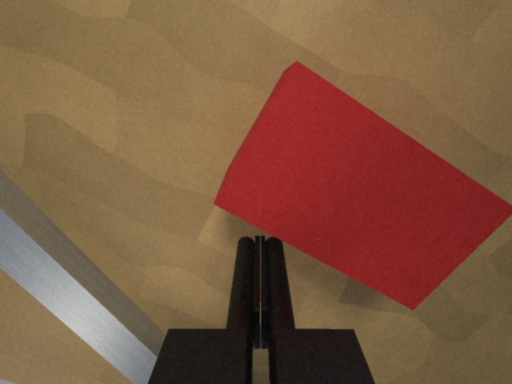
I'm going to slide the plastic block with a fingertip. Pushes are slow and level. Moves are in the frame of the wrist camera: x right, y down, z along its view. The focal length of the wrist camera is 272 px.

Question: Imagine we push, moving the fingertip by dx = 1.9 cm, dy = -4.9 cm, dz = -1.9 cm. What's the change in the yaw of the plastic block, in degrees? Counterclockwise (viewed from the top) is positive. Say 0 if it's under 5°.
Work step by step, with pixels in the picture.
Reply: The push goes from (260, 250) to (318, 114).
In the picture, it goes mostly up.
The center of mass is at (346, 185). Projected to the push's height, it's at (341, 181).
The push's line passes left of the center of mass.
Pushing up, left of the center of mass, turns it clockwise.
Answer: -50

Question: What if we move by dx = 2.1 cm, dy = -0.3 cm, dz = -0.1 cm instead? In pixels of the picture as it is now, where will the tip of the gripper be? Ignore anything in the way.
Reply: (313, 245)

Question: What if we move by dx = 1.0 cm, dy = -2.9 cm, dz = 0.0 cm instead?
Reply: (286, 178)

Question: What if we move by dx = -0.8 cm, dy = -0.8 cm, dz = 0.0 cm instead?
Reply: (240, 229)

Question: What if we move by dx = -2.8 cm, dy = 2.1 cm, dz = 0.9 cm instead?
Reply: (194, 294)

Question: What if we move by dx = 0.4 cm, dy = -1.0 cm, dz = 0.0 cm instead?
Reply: (270, 224)
